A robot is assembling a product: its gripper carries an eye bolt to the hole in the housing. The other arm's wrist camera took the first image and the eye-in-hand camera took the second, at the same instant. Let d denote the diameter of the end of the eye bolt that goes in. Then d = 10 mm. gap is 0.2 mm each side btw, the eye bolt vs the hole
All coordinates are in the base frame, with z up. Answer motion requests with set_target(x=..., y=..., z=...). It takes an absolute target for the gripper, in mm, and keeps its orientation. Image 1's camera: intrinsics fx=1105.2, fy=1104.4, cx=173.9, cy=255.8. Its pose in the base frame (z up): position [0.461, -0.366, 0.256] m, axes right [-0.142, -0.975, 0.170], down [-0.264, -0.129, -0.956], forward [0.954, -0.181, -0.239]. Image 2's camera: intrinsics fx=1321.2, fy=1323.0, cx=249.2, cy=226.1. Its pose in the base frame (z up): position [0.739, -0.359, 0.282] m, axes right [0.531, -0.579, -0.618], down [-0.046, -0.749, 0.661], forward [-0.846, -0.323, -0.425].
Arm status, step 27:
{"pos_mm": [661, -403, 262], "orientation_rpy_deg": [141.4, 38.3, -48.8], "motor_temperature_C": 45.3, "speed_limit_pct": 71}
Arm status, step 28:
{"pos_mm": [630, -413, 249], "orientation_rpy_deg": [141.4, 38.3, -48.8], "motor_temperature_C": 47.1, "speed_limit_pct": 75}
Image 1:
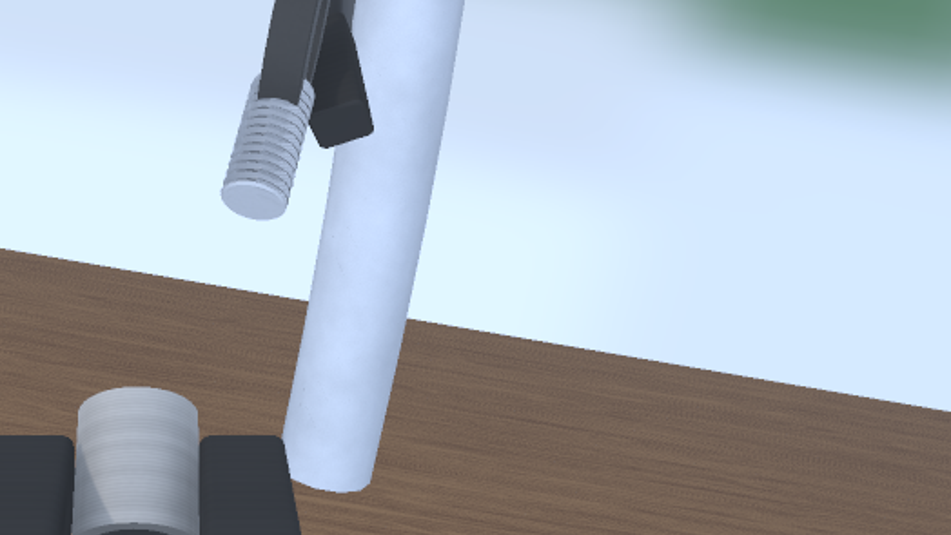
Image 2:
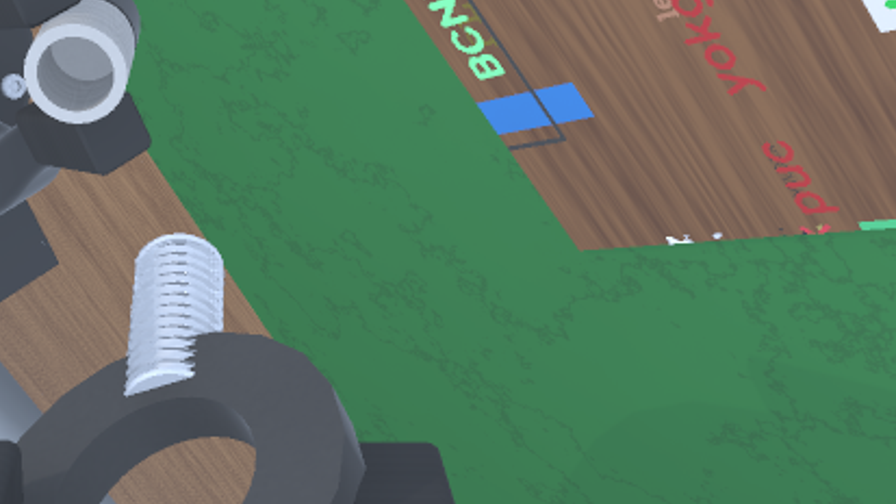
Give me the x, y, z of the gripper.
[630, -413, 249]
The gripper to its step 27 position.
set_target(x=661, y=-403, z=262)
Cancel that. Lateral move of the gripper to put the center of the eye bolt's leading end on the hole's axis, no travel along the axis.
set_target(x=626, y=-396, z=254)
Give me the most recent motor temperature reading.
47.1 C
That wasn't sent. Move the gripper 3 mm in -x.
set_target(x=627, y=-413, z=249)
